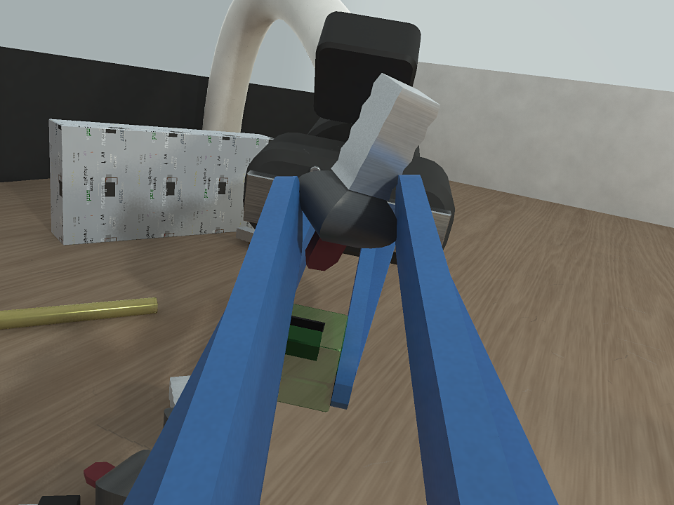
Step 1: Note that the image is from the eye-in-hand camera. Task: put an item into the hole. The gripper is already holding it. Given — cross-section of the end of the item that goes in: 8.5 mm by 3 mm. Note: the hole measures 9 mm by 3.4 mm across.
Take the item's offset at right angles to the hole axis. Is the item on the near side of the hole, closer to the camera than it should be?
No
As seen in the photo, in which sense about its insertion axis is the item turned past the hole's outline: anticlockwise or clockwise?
anticlockwise
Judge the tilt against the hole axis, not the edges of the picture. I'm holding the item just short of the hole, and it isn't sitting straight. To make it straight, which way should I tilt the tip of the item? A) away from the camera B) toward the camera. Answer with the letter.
A
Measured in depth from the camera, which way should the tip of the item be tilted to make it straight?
Away from the camera
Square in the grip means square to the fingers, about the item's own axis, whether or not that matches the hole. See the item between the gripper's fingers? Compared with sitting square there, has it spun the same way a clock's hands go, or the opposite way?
It has spun the opposite way to a clock's hands, by 28°.
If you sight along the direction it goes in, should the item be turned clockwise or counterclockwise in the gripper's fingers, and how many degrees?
Clockwise, 28 degrees
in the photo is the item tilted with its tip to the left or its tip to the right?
left
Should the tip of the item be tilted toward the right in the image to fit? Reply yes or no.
yes
